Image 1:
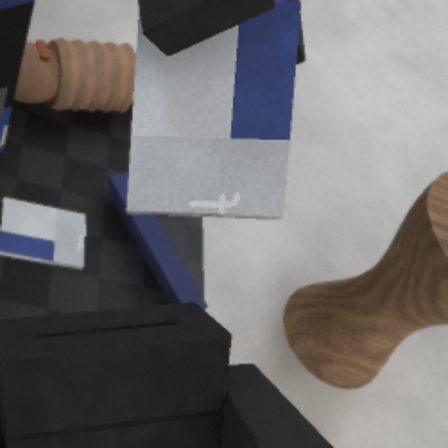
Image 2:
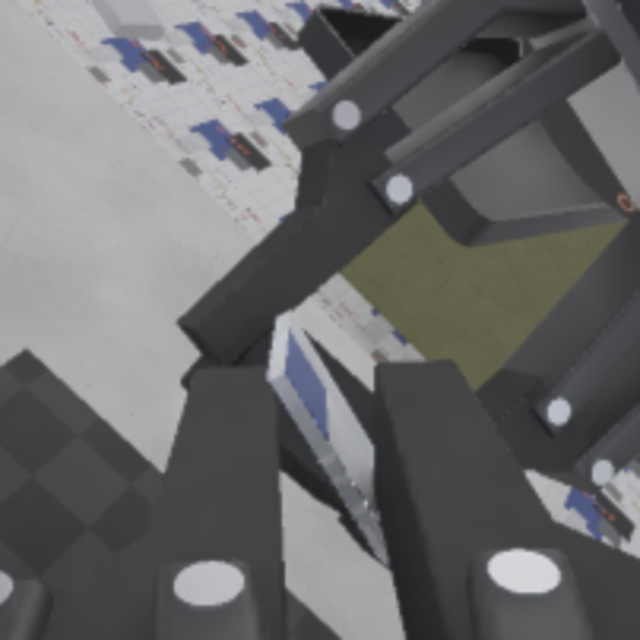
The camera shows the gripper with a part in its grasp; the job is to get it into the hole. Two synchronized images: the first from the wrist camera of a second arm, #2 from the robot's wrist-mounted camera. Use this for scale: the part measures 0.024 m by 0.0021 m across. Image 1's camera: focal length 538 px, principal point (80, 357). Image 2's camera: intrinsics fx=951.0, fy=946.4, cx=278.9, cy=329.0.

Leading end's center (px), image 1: (203, 215)
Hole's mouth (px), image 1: (106, 326)
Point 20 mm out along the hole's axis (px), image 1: (106, 204)
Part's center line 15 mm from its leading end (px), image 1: (210, 117)
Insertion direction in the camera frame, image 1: [0.02, 0.90, 0.44]
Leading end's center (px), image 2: (329, 388)
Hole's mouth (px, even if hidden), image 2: (354, 442)
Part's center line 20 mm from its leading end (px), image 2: (332, 434)
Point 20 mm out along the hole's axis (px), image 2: (411, 464)
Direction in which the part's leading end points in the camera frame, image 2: [0.03, -0.21, 0.98]
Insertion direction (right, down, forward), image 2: [-0.32, -0.04, 0.95]
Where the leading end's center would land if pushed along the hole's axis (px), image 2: (286, 377)
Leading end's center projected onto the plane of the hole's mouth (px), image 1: (195, 319)
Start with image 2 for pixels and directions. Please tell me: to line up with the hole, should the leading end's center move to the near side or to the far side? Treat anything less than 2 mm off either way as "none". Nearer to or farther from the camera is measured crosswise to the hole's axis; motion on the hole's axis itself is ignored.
Far side
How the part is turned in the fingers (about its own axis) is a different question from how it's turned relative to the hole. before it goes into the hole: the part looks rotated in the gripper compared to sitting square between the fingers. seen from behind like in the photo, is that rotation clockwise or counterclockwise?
counterclockwise
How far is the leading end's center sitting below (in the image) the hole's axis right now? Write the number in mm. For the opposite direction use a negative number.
-6
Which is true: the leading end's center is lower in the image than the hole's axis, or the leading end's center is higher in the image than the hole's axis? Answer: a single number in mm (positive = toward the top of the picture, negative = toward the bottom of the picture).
6
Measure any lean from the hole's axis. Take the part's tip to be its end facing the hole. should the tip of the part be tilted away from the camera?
no
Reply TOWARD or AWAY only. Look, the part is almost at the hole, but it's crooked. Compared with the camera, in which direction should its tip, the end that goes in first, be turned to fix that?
TOWARD
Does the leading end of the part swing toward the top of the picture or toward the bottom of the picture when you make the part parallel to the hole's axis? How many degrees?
Down, 16°
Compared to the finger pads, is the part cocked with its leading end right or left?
Right
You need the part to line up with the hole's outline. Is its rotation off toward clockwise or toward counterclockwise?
It's off toward clockwise.
